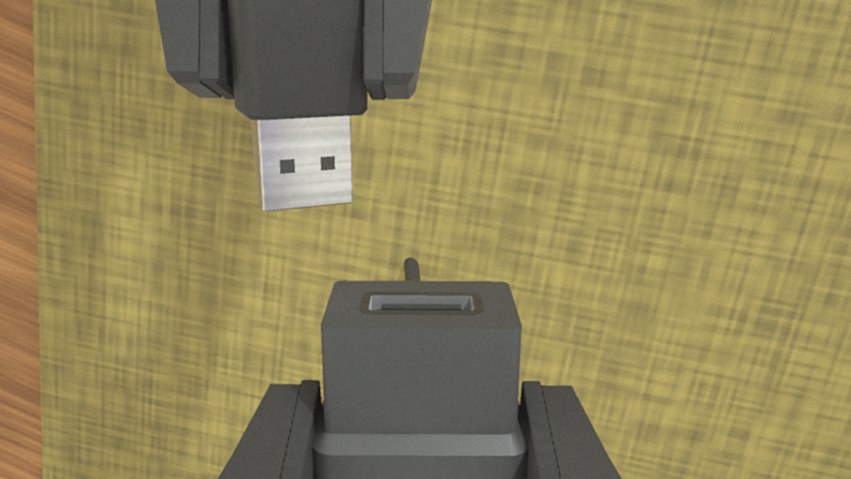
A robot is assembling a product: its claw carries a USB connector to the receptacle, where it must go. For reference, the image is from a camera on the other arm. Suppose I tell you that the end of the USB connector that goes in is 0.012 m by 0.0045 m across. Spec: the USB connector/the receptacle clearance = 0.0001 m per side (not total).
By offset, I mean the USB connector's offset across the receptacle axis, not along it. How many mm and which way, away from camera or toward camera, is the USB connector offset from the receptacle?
15 mm away from the camera.
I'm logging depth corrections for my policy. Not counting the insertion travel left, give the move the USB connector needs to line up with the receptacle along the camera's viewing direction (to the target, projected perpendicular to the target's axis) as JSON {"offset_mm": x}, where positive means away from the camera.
{"offset_mm": -15}
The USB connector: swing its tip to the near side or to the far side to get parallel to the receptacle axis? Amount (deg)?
0.0°
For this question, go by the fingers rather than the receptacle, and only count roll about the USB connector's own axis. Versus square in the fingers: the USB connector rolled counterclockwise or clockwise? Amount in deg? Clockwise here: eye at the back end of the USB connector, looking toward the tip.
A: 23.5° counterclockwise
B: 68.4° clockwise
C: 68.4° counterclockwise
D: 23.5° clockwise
A
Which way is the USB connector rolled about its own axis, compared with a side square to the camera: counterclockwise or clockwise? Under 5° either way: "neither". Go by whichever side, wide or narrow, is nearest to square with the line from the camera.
Counterclockwise
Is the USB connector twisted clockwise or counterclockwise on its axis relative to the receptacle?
Counterclockwise
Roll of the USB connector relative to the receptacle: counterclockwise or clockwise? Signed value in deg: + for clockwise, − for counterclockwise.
-23.5
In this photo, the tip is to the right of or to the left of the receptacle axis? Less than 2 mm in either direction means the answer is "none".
Left
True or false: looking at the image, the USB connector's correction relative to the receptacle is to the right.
True
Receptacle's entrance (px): (421, 302)
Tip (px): (305, 203)
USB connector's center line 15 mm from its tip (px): (300, 89)
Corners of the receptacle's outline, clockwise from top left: (371, 295), (471, 295), (474, 311), (368, 310)
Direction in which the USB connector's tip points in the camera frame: [-0.01, 0.95, 0.30]
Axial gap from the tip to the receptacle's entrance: 8 mm
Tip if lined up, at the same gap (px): (421, 234)
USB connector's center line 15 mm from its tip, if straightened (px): (300, 89)
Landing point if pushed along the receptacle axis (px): (307, 264)
